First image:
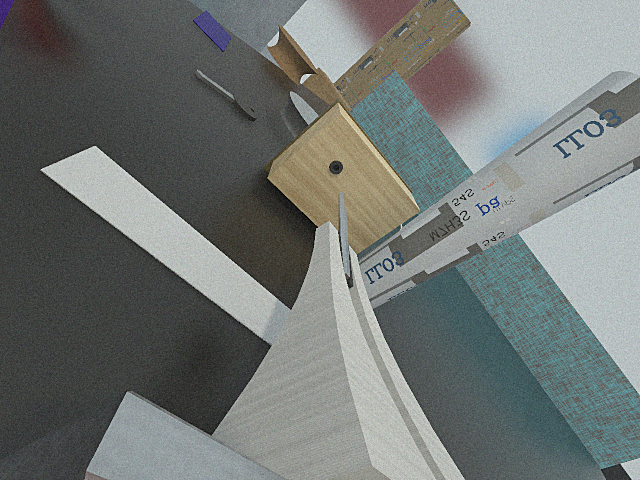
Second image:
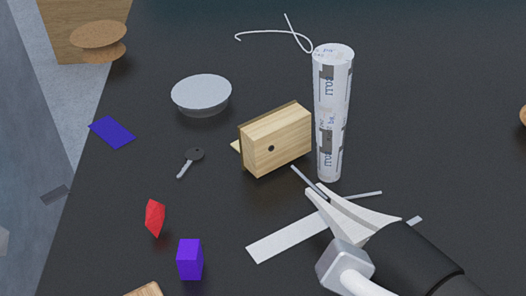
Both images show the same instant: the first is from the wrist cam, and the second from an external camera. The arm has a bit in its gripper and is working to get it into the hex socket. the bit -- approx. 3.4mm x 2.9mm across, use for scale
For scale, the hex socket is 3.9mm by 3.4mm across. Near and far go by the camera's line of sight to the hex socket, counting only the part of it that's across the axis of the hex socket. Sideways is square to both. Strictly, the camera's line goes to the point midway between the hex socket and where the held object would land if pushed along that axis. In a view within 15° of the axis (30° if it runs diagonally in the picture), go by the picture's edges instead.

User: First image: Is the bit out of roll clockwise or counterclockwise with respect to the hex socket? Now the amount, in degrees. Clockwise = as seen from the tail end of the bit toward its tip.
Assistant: Can't tell exactly from this view: probably between 17 deg clockwise and 22 deg counterclockwise. I'd look again from closer, or from another side.
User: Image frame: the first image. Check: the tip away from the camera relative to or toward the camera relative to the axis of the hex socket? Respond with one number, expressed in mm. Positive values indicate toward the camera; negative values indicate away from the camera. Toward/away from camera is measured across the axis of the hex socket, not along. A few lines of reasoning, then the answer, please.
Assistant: The first image: tip at (341, 194), hex socket at (336, 168)
The second image: tip at (291, 166), hex socket at (271, 148)
Let g be the gap along the axis, d the offset away from the first image's camera, and s the offset to the right in the first image
s ≈ 1.2 mm
In the first image it looks 11.7 mm out along the axis: 0.37 g + 0.93 d - 0.01 s = 11.7
In the second image it looks 26.4 mm out along the axis: 0.77 g + 0.58 d - 0.26 s = 26.4
Solving: g = 36.0 mm, d = -1.7 mm
Answer: 1.7
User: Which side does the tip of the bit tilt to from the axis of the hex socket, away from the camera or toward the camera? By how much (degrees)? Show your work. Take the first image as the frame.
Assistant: Tip at (341, 194)
50 mm back along its center line: (344, 267)
If it were straight, that would be at (350, 264)
The difference has a component of 3.1 px away from the camera
At about 2.49 px/mm, that's 3.1 / 2.49 = 1.2 mm
Its tail end leans asin(1.2 / 50) = 1° that way, so its tip points toward the camera
Answer: toward, 1 deg
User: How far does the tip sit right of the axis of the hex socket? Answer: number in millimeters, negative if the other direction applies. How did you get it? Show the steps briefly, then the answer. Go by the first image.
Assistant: Tip at (341, 194), hex socket at (336, 168)
Gap along the axis ≈ 35.6 mm
Pushed straight in, it lands at (338, 165)
Its miss has a component of 2.3 px right
Scale that way ≈ 1.89 px/mm
Offset = 2.3 / 1.89 = 1.2 mm
Answer: 1.2
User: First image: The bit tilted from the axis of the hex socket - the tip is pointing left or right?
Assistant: right
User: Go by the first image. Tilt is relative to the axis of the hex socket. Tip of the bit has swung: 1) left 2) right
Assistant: 2
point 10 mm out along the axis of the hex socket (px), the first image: (336, 175)
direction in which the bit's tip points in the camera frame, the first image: [0.04, -0.58, 0.82]
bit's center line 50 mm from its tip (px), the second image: (323, 196)
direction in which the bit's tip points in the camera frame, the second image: [-0.56, -0.55, 0.61]
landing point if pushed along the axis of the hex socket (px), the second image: (271, 147)
